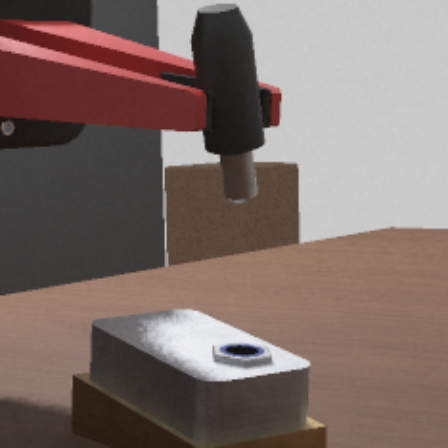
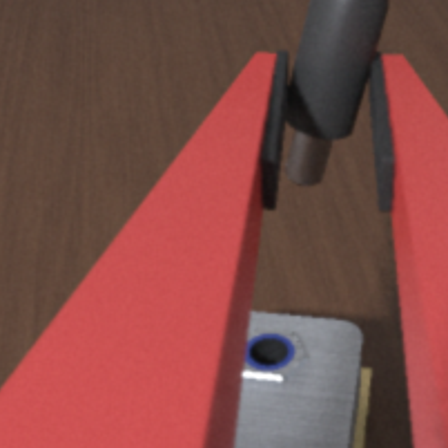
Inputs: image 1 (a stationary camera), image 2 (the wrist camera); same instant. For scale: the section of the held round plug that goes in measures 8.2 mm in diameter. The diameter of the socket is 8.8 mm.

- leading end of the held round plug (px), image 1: (241, 198)
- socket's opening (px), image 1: (241, 350)
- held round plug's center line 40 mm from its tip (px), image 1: (221, 41)
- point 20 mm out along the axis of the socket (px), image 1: (246, 276)
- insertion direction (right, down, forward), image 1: [-0.07, 0.98, 0.21]
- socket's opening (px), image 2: (268, 351)
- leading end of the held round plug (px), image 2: (302, 179)
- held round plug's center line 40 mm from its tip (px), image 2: (350, 0)
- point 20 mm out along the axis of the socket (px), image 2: (267, 279)
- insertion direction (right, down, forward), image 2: [-0.01, 0.90, 0.43]
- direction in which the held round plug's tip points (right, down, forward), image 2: [-0.24, 0.88, 0.42]
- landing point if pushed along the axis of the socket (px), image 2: (302, 336)
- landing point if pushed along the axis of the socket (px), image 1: (233, 359)
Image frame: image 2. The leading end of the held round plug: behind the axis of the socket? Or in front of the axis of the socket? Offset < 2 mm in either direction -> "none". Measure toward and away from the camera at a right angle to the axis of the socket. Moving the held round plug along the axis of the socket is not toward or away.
behind
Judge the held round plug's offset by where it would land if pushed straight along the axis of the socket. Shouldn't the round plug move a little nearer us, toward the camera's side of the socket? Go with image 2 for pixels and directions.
Yes
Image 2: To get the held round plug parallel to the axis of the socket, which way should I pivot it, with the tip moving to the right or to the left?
right
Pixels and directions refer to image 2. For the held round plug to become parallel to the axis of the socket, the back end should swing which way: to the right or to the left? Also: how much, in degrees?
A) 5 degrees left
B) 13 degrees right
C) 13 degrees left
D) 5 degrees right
C
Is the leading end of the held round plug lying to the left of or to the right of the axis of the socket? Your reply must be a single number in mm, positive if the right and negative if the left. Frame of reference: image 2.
7.8
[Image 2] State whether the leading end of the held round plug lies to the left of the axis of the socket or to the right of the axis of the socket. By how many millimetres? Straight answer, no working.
right, 7.8 mm
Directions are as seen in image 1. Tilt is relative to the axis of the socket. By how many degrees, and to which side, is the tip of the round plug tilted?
10° to the right
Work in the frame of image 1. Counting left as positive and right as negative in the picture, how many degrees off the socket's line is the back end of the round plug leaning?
10°
